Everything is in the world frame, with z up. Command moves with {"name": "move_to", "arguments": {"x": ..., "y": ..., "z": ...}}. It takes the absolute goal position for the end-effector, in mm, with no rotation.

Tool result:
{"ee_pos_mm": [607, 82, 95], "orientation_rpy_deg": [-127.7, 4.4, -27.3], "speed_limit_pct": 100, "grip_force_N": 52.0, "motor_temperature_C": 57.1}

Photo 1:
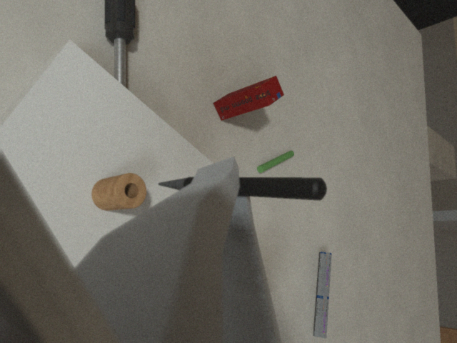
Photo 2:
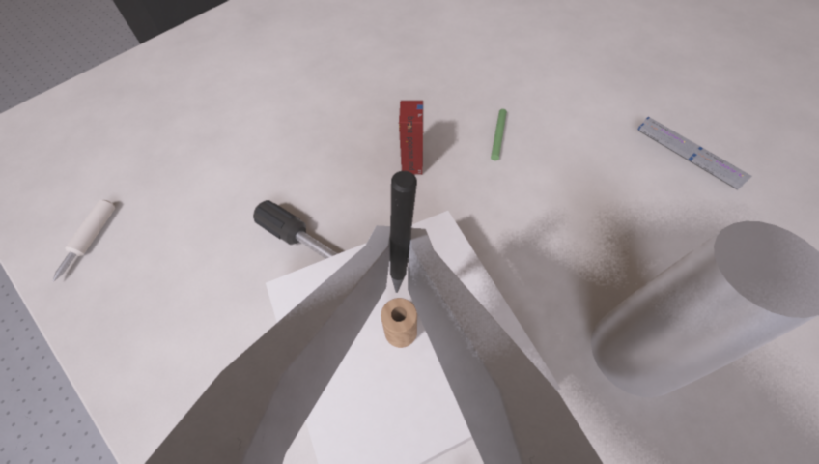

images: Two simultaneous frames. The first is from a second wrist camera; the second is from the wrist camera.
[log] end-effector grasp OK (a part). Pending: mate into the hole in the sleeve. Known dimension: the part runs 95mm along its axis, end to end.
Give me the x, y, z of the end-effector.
[607, 82, 95]
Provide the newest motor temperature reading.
57.1 C
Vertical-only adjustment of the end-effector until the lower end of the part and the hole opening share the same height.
{"name": "move_to", "arguments": {"x": 607, "y": 82, "z": 72}}
